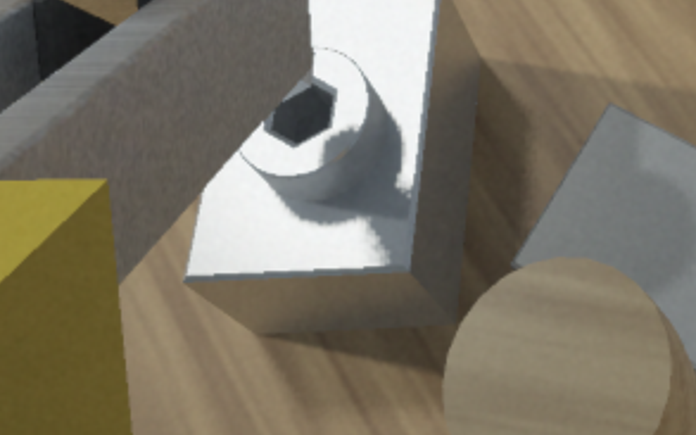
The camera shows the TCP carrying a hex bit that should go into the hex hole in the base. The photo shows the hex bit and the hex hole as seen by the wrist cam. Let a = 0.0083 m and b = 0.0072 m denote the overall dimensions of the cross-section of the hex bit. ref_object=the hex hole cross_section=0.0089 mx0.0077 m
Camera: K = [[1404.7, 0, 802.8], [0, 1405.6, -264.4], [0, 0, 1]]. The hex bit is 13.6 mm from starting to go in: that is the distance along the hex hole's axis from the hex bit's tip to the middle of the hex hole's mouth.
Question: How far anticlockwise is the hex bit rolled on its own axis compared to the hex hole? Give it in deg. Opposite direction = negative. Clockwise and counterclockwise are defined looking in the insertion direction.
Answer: -1.8

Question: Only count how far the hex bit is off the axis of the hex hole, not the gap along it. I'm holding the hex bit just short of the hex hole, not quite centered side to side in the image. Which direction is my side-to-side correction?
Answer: Leftward.

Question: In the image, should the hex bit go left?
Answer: Yes

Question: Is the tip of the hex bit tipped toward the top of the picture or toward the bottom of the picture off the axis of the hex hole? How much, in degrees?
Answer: up, 12.5°

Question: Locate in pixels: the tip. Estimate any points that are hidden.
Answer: (286, 69)

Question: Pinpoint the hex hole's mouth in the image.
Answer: (300, 109)

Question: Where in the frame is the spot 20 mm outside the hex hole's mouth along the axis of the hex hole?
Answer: (252, 51)

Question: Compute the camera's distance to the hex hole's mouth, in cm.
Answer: 20.7 cm

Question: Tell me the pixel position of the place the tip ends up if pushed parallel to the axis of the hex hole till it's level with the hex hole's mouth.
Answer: (317, 108)

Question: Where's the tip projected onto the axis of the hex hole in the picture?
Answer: (268, 71)
